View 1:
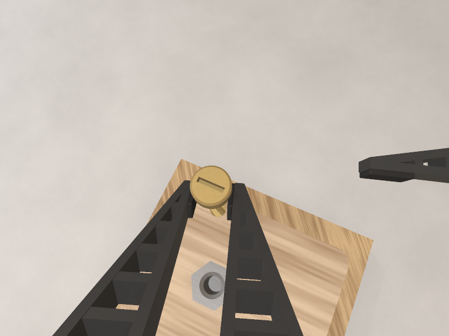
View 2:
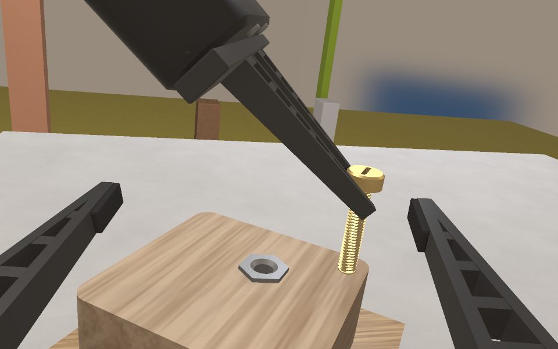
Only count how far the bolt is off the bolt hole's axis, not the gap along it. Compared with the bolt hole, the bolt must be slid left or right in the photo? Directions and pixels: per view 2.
Left
